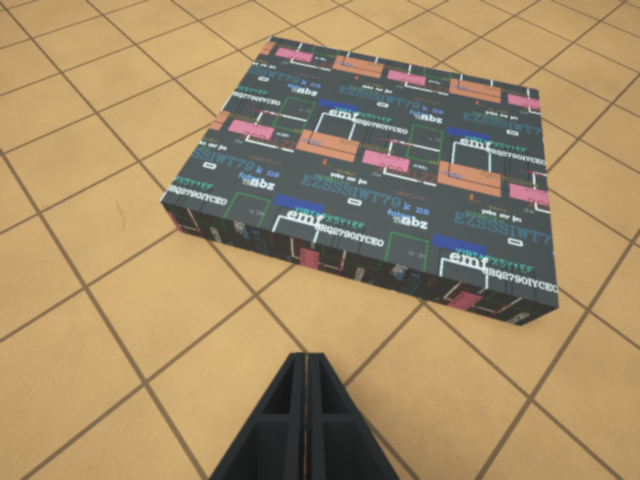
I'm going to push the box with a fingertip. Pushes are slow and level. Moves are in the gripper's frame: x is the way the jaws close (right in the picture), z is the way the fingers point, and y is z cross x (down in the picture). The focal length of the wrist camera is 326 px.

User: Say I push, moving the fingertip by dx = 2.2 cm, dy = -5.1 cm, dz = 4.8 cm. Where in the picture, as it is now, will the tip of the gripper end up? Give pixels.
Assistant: [362, 194]

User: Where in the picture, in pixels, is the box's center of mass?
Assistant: [373, 154]

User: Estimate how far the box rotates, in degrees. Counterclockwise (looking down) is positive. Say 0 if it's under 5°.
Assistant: 0

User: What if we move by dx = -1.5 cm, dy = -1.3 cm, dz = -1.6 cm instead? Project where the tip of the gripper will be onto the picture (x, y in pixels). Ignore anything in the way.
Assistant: [245, 368]

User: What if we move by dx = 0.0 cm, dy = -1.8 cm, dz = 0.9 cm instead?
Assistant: [307, 305]

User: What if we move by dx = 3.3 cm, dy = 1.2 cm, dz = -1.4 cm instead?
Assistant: [425, 443]
